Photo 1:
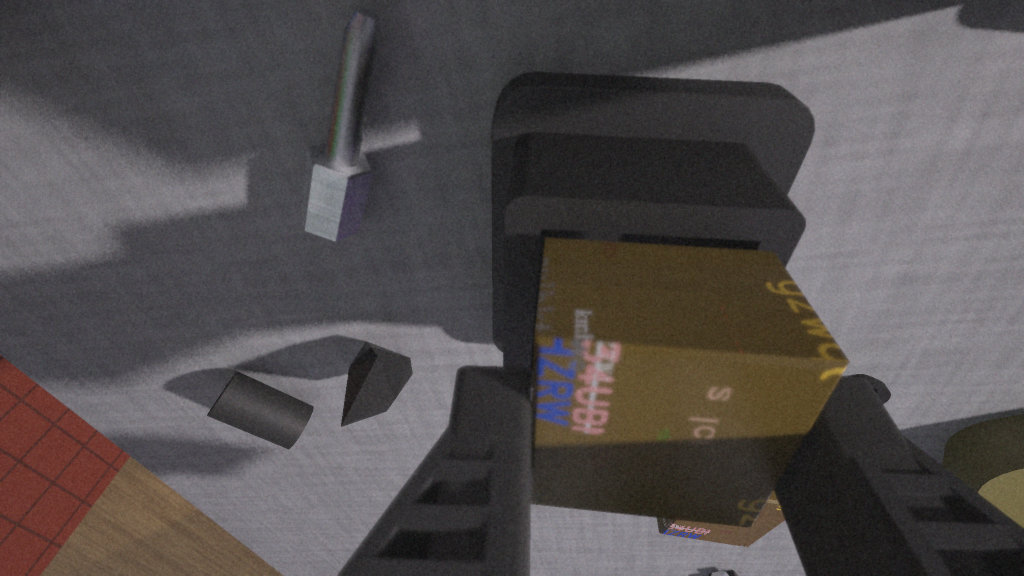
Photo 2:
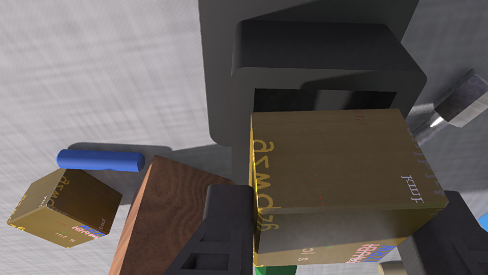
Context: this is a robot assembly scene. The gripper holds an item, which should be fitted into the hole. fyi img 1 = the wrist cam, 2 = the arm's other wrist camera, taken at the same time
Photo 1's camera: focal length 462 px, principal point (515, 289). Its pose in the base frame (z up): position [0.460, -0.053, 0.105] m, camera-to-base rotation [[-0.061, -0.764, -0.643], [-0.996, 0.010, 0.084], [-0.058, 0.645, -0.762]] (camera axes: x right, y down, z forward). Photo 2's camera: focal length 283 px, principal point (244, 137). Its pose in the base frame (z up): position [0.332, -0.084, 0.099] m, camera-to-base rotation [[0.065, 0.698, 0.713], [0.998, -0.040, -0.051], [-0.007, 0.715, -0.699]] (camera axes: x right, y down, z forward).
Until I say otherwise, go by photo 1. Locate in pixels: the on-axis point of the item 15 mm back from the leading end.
(648, 386)
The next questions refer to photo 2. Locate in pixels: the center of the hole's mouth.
(312, 139)
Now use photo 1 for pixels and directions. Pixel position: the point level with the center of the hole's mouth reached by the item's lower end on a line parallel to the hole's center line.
(635, 311)
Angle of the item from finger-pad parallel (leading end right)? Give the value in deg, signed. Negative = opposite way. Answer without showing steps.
4
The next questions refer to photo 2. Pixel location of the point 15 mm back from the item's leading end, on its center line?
(321, 197)
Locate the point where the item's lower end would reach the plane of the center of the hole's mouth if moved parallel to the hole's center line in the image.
(308, 141)
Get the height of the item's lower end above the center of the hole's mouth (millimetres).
4.4
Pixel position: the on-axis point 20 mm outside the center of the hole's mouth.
(324, 195)
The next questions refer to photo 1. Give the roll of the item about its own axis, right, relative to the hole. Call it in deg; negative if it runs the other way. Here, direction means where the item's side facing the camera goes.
-1
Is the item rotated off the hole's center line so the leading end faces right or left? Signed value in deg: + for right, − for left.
1
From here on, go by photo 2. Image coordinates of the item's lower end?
(310, 152)
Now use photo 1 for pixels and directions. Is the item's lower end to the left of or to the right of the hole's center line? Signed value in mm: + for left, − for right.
-1.2
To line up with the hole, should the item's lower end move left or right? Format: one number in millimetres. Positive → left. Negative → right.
1.2
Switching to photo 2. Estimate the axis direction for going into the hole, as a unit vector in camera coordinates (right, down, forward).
[0.01, -0.72, 0.70]
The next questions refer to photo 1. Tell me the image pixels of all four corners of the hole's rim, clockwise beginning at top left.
(540, 228), (761, 241), (698, 380), (530, 370)
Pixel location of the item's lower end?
(638, 327)
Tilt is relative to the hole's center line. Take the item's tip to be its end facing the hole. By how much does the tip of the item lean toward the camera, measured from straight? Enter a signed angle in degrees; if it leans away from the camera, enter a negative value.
-6°
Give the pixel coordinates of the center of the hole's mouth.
(629, 314)
